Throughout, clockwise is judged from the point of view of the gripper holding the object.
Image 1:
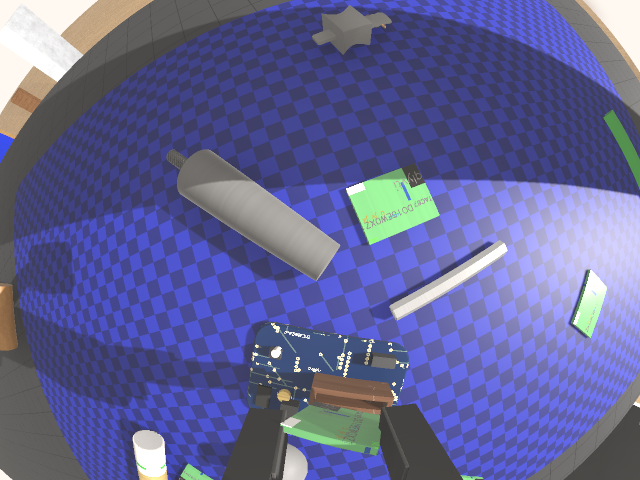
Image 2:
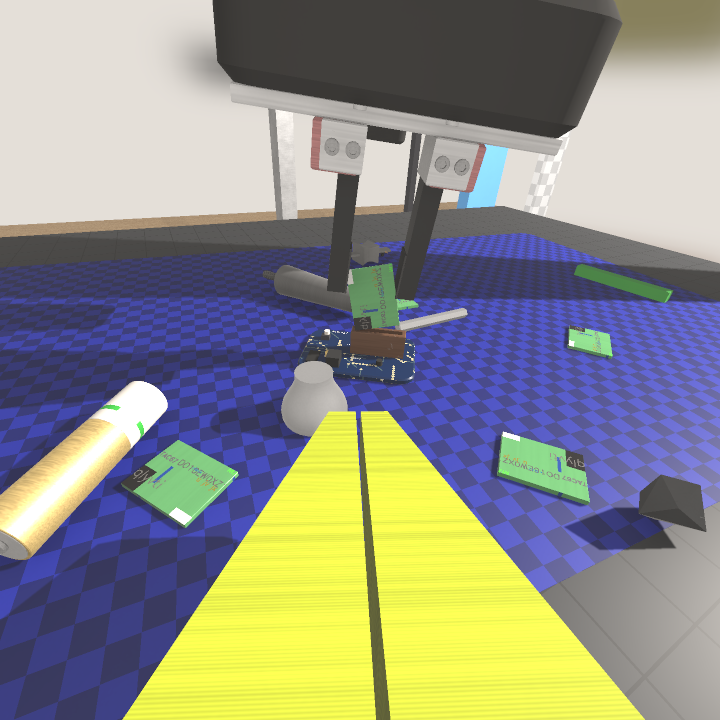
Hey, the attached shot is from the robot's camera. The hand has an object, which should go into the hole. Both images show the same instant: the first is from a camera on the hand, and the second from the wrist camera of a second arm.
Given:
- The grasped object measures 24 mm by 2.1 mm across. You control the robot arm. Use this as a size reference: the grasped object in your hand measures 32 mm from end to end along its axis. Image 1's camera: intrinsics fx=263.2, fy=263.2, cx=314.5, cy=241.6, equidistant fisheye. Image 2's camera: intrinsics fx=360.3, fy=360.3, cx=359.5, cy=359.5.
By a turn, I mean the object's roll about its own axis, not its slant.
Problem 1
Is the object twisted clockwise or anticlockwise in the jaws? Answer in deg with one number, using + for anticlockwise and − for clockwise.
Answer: -12

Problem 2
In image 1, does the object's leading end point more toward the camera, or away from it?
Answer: Away

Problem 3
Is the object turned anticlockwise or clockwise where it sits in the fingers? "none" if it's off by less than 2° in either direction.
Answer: Clockwise
